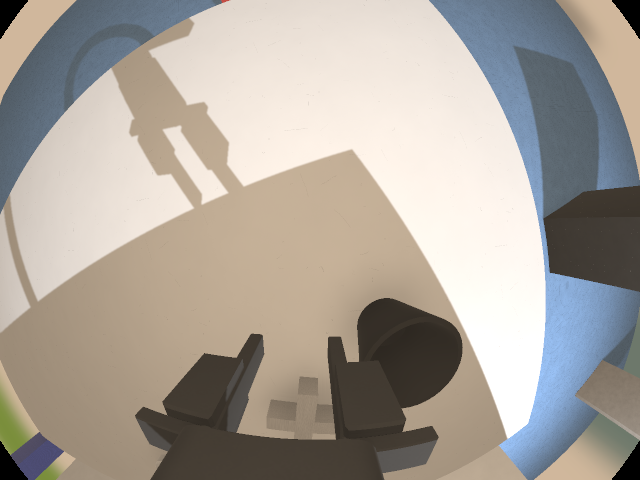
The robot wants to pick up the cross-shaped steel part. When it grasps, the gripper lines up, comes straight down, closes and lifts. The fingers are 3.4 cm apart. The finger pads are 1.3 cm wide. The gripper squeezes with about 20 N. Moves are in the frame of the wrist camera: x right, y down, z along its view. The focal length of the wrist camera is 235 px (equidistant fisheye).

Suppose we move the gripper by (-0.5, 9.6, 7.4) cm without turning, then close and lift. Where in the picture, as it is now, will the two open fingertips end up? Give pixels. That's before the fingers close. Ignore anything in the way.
(283, 398) and (318, 399)

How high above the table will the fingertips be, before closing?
0.8 cm

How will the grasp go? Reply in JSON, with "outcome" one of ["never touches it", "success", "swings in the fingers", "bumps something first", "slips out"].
{"outcome": "success"}

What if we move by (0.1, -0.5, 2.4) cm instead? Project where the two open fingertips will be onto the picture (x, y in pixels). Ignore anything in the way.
(273, 320) and (327, 321)

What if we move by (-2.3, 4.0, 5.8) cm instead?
(255, 356) and (296, 358)

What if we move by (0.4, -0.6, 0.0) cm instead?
(270, 335) and (335, 337)

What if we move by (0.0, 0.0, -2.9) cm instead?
(249, 371) and (329, 375)

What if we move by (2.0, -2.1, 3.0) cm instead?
(304, 295) and (358, 295)

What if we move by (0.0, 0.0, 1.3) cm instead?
(268, 335) and (327, 337)

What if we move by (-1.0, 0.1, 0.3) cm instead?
(248, 342) and (309, 345)

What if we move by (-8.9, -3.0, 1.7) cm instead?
(147, 277) and (186, 281)
